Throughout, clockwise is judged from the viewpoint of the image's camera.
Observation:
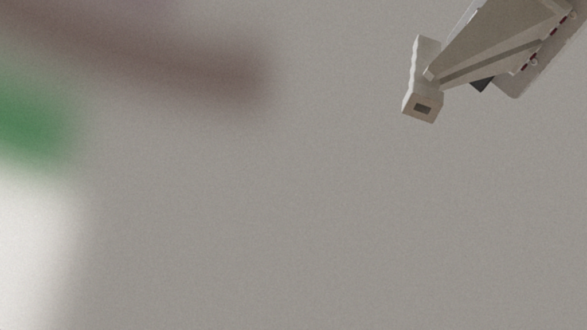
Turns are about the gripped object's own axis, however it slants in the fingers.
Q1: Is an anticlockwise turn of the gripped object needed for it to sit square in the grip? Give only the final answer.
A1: no
